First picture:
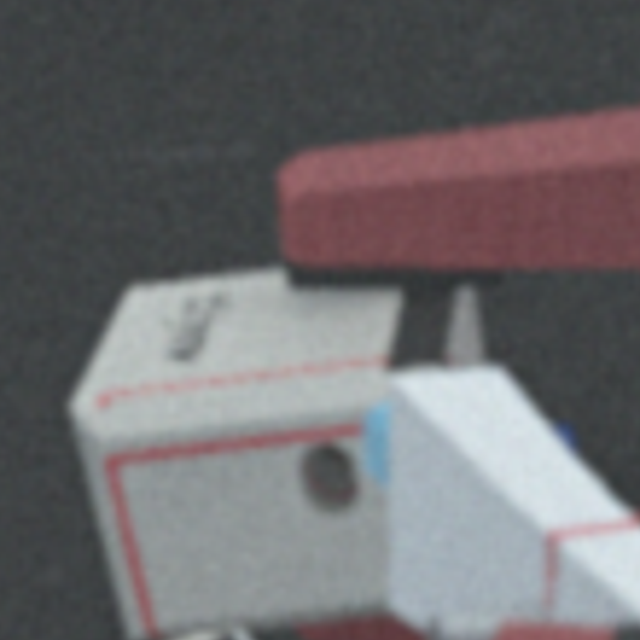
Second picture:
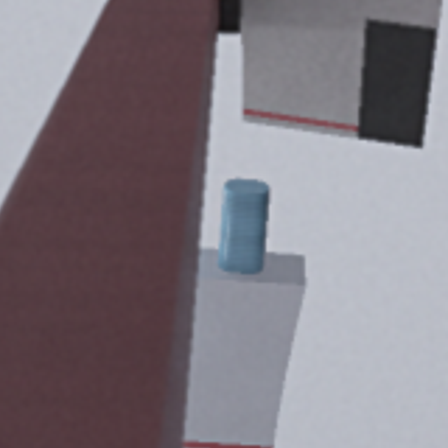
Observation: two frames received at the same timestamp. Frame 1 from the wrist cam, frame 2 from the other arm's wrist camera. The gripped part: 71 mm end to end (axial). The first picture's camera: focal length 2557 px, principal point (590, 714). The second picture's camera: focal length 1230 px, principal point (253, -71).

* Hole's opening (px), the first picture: (329, 479)
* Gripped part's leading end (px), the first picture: (388, 439)
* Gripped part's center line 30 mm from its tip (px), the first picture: (560, 594)
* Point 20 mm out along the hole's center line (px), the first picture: (300, 596)
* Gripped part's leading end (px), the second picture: (247, 185)
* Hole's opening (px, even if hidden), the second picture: (322, 80)
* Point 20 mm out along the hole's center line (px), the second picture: (317, 190)
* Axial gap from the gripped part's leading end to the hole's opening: 12.8 mm
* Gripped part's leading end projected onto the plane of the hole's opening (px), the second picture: (246, 113)
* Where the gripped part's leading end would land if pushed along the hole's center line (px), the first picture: (402, 372)
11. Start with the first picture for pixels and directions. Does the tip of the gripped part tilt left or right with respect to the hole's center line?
Left
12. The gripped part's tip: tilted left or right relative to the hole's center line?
Left
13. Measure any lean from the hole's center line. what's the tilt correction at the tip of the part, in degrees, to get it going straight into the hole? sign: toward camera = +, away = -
+9°
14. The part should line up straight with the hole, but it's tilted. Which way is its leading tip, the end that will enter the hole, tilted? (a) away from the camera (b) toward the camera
a
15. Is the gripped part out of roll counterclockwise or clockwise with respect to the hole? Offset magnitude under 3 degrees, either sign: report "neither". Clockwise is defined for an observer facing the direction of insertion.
Clockwise
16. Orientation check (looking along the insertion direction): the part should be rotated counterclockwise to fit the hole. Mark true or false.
True
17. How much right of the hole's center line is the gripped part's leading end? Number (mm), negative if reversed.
3.5
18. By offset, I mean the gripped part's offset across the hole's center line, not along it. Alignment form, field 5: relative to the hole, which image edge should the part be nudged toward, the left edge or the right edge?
Left edge
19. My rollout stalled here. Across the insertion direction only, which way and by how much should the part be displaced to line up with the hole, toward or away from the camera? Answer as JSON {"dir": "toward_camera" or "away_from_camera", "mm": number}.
{"dir": "away_from_camera", "mm": 9.8}
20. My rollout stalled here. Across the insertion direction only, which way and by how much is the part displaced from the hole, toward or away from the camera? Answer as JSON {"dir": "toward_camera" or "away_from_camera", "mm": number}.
{"dir": "toward_camera", "mm": 9.8}
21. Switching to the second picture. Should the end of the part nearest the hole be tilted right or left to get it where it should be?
left
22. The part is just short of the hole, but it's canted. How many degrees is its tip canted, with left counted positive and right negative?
-4°
